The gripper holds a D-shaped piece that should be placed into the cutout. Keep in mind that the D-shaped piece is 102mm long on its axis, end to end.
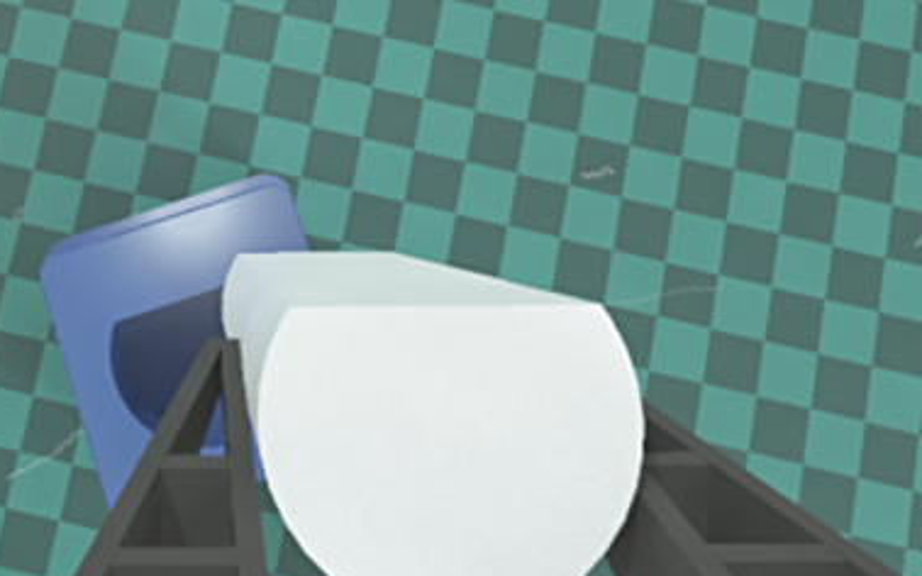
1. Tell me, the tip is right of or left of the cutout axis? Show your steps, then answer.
Tip at [316, 307], cutout at [202, 350]
Gap along the axis ≈ 7.8 mm
Pushed straight in, it lands at [311, 303]
Its miss has a component of 109.7 px right
Scale that way ≈ 6.16 px/mm
Offset = 109.7 / 6.16 = 17.8 mm
So: right

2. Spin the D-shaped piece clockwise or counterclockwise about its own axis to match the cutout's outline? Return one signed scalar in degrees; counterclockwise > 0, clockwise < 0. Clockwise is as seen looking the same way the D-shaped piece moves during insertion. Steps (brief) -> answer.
Across its tip, its midline runs from [314, 232] to [318, 384]
Matched to the cutout, that would run from [292, 236] to [340, 380]
So it's rolled about 18° clockwise
So: +18

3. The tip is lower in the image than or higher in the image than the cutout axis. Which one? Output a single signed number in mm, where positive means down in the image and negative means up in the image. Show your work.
Tip at [316, 307], cutout at [202, 350]
Gap along the axis ≈ 7.8 mm
Pushed straight in, it lands at [311, 303]
Its miss has a component of 47.1 px up in the image
Scale that way ≈ 6.38 px/mm
Offset = 47.1 / 6.38 = 7.4 mm
So: -7.4

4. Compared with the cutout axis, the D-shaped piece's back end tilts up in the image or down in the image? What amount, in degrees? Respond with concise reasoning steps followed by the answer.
Tip at [316, 307]
50 mm back along its center line: [359, 343]
If it were straight, that would be at [359, 343]
The difference has a component of 0.0 px up in the image
At about 8.85 px/mm, that's 0.0 / 8.85 = 0.0 mm
Its back end leans asin(0.0 / 50) = 0° that way
So: 0°

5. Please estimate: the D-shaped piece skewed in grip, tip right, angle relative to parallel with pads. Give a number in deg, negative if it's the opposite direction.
0

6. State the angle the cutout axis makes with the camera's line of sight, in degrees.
6

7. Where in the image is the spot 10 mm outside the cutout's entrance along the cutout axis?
[203, 358]
